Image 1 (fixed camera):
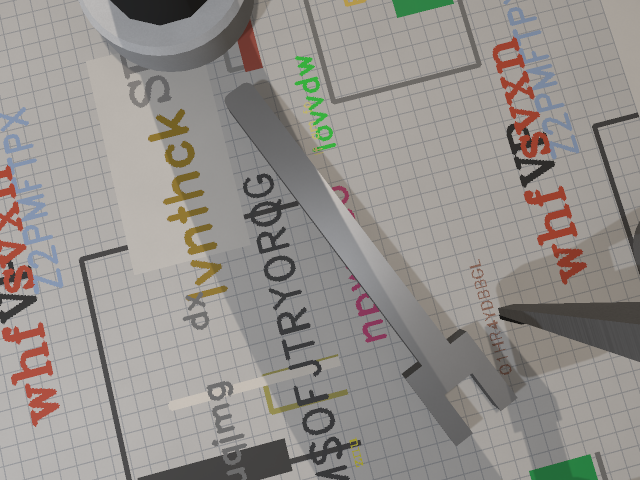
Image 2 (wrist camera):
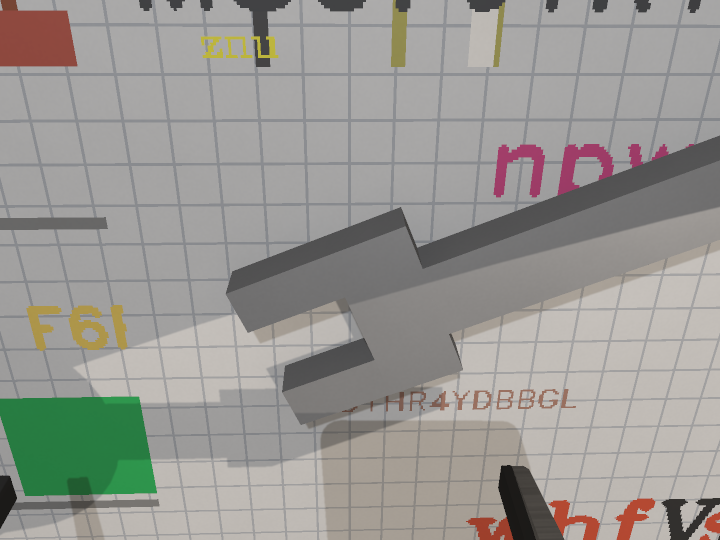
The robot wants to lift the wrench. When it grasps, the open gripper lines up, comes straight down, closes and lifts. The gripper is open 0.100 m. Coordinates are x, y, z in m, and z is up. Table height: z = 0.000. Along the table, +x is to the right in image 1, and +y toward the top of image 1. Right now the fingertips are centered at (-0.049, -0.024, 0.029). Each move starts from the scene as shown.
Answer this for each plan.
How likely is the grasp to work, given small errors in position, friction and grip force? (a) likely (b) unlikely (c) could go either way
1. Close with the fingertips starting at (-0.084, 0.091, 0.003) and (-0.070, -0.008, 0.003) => c
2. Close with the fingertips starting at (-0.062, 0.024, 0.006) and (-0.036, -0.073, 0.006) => b
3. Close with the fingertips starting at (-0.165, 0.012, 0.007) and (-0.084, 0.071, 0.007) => a
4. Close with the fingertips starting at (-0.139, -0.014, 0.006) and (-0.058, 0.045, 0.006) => a
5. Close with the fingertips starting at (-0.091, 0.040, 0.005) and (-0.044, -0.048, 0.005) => a
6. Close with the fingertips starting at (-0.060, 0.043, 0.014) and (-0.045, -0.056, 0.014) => b
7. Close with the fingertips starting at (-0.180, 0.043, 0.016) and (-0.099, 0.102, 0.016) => b
